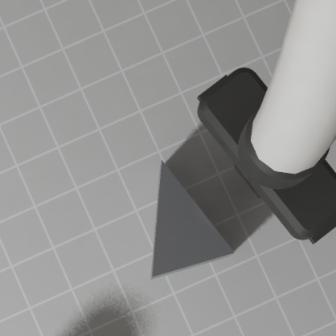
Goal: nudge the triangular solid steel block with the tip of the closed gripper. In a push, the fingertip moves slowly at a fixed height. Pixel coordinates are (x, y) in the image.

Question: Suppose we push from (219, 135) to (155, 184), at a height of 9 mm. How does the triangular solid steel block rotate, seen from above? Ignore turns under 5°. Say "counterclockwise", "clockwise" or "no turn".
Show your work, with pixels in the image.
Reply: In the image, it goes mostly left.
The center of mass is at (181, 232).
The push's line passes above the center of mass.
Pushing left, above the center of mass, turns it counterclockwise.
Answer: counterclockwise
